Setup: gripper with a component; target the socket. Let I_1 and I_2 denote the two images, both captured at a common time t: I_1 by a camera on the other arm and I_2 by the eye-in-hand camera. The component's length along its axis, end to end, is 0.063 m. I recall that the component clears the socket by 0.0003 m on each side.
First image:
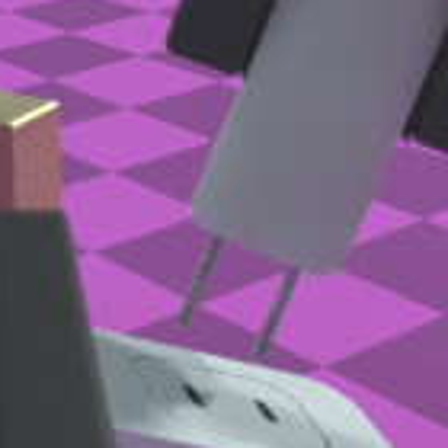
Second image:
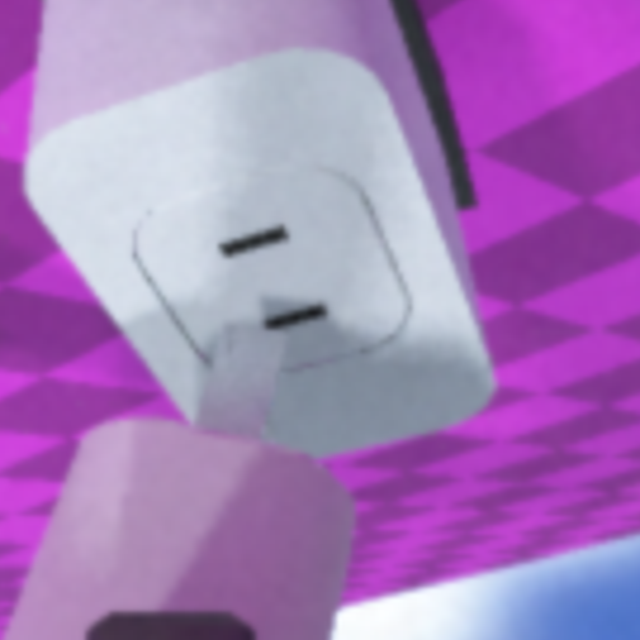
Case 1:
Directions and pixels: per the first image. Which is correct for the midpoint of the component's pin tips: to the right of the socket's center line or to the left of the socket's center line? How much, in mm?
Left, 5 mm

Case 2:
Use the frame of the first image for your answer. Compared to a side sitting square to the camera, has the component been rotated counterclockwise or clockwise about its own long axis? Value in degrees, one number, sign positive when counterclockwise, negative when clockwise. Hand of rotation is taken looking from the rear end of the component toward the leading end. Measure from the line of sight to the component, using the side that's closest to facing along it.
4

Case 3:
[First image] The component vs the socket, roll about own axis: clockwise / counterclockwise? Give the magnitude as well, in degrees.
Clockwise, 24°

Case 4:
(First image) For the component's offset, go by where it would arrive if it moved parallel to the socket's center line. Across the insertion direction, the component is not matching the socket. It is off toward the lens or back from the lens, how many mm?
Back from the lens, 2 mm.

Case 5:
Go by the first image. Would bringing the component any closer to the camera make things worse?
No

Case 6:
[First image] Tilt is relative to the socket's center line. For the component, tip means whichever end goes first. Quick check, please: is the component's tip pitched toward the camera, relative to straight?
Yes

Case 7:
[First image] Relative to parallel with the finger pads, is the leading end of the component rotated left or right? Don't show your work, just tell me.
Left
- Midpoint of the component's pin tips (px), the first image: [217, 343]
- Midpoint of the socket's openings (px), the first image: [229, 403]
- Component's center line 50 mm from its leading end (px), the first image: [344, 48]
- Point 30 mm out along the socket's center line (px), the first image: [301, 231]
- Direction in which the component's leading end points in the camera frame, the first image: [-0.39, 0.92, 0.03]
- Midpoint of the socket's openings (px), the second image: [275, 281]
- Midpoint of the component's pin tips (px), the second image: [254, 371]
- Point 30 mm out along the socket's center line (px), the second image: [295, 541]
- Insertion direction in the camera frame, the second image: [0.00, -0.74, 0.67]
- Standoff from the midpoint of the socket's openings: 8 mm
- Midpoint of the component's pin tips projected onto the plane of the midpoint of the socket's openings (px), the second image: [250, 313]
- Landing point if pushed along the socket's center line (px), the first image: [199, 385]
